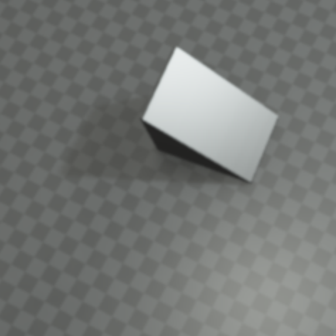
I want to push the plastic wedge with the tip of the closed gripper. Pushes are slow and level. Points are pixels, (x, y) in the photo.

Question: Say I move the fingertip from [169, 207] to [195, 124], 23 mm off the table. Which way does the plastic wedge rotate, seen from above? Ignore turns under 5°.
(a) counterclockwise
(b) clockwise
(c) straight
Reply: c
